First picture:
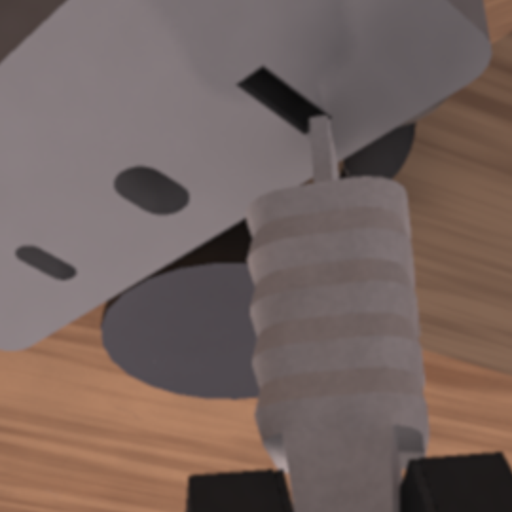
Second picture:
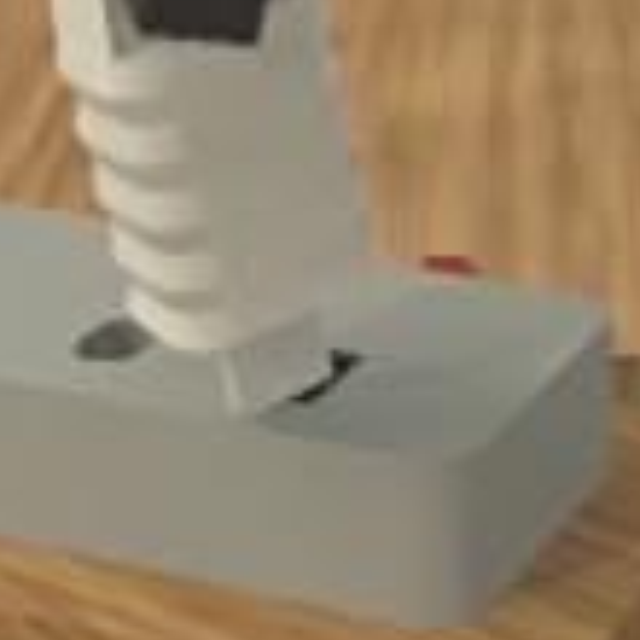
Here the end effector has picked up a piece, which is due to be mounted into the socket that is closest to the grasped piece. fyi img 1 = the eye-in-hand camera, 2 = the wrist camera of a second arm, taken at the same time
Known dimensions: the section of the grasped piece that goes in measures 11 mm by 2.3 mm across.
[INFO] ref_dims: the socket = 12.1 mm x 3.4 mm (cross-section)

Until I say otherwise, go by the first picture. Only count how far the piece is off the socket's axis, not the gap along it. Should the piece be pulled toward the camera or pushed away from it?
pulled

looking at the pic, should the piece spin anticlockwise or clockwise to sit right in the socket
anticlockwise

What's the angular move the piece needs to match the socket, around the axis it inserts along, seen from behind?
32 degrees counterclockwise

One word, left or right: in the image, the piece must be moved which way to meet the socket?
left

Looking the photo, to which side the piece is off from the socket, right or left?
Right

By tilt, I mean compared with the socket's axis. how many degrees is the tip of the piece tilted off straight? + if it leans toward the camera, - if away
+11°

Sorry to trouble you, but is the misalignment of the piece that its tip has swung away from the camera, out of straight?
No
